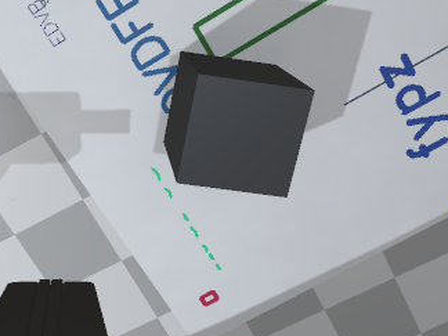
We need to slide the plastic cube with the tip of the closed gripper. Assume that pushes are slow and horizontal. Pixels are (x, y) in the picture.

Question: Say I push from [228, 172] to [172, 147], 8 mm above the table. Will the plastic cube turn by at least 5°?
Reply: Yes
